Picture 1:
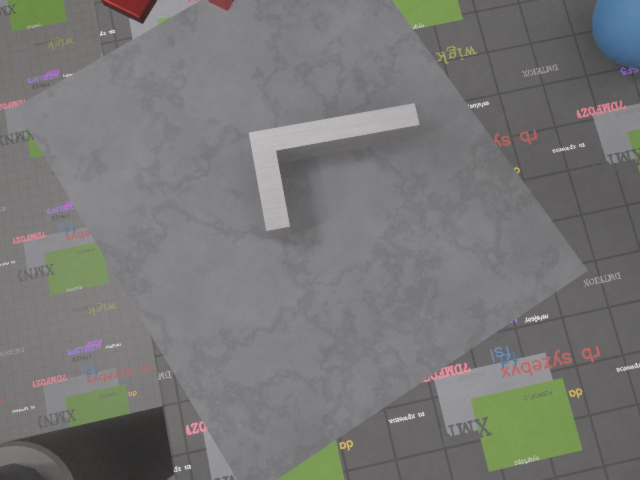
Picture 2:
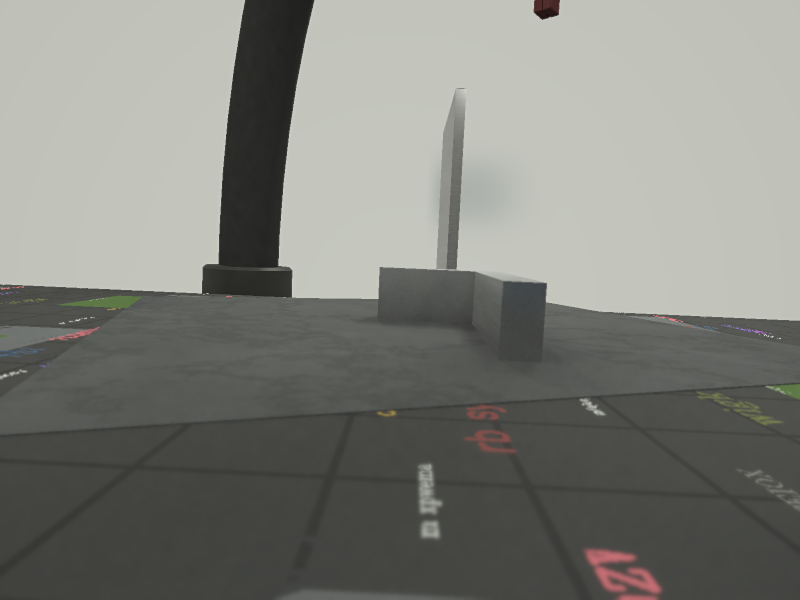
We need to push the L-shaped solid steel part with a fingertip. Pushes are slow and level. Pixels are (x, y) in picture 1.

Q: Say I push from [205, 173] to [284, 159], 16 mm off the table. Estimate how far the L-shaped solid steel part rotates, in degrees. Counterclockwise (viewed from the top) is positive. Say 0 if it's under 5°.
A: 0
